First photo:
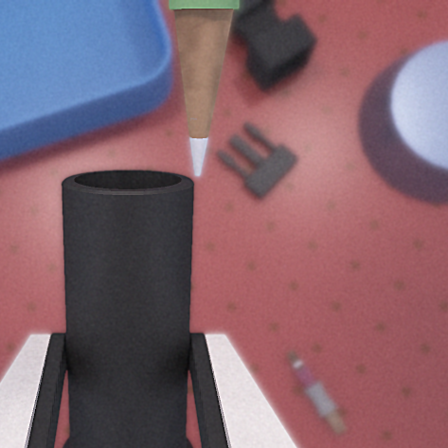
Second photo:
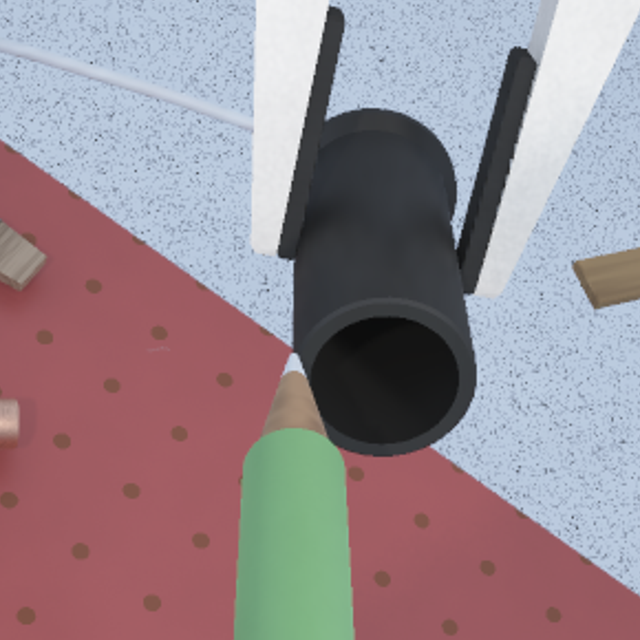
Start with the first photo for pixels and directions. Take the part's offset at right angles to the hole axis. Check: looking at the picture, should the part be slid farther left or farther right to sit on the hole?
Farther left

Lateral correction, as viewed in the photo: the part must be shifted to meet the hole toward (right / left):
Left

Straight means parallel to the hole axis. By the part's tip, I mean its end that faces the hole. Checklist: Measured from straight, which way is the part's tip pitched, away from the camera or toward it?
The tip is pitched 3° away from the camera.

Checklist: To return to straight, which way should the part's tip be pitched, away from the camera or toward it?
The tip should be pitched 3° toward the camera.

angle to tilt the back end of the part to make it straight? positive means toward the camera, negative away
-3°

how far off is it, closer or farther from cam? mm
closer, 0.8 mm

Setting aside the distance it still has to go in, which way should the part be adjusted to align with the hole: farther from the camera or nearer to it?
Farther
